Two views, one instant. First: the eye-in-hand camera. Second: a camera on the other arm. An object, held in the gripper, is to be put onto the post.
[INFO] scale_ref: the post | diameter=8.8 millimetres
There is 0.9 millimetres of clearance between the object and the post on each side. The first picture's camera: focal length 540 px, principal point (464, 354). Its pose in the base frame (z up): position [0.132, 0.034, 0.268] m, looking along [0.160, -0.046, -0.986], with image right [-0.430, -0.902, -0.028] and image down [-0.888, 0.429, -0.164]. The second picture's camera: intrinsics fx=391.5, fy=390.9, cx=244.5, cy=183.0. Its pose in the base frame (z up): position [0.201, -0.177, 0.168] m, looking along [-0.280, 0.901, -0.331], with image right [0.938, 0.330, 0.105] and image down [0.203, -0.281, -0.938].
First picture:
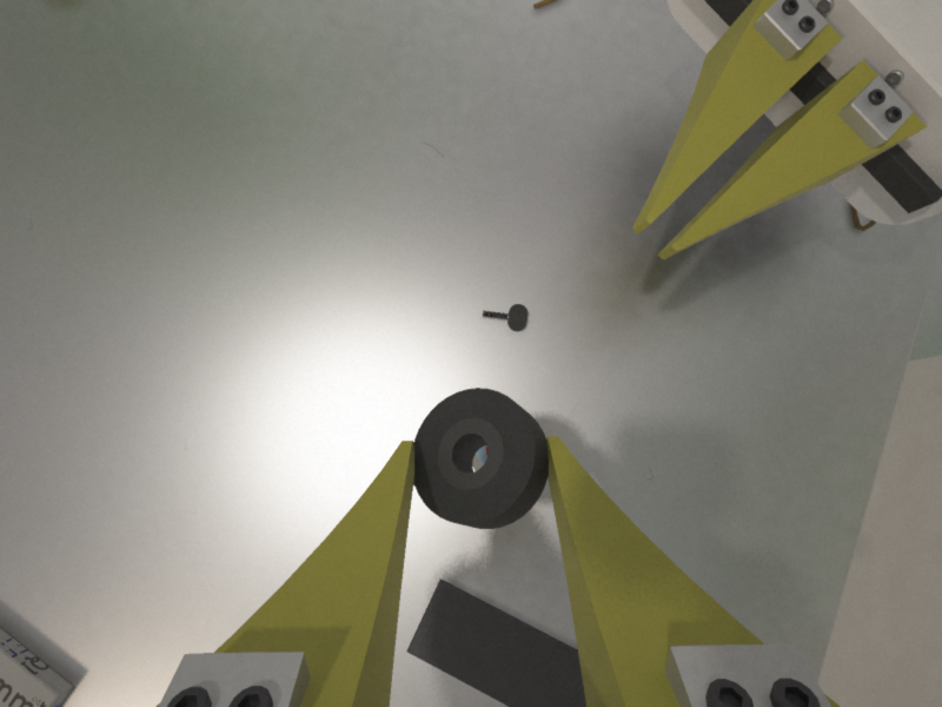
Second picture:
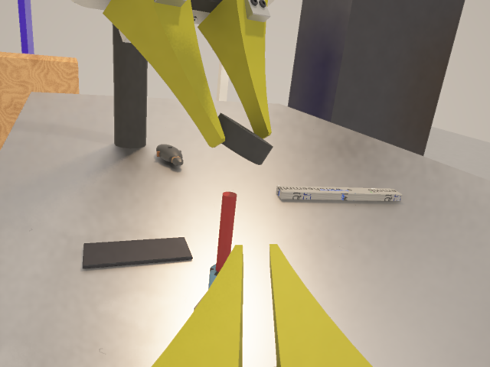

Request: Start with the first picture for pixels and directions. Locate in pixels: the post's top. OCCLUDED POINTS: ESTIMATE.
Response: (499, 450)

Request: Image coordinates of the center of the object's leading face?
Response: (489, 463)

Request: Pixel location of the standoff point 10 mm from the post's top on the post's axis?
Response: (500, 450)

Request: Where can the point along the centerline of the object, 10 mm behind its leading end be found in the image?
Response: (474, 455)

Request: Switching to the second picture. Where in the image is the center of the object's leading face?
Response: (234, 148)

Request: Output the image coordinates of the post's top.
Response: (229, 194)

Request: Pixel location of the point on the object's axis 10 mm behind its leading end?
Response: (244, 134)

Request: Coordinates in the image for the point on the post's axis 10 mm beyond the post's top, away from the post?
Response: (231, 178)

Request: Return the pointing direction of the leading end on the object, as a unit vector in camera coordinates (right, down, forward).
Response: [-0.54, 0.83, 0.16]

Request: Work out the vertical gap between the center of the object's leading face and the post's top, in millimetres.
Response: 26.8 mm

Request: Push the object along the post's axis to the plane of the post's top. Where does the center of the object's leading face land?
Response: (230, 191)

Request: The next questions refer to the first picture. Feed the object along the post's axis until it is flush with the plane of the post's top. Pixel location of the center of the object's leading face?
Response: (487, 460)

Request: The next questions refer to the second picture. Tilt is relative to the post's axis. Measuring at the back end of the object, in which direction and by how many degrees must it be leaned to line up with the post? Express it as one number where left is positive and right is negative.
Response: +27°

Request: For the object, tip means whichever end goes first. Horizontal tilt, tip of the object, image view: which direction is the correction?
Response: Right

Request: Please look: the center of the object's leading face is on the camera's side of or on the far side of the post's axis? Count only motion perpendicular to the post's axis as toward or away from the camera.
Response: far side

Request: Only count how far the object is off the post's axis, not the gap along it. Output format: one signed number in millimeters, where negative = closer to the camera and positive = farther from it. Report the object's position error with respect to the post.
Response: 5.0

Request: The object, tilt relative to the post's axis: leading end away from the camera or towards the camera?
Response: towards

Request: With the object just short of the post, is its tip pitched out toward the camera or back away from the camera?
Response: Out toward the camera

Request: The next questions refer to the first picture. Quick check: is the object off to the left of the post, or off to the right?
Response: It's off to the left.
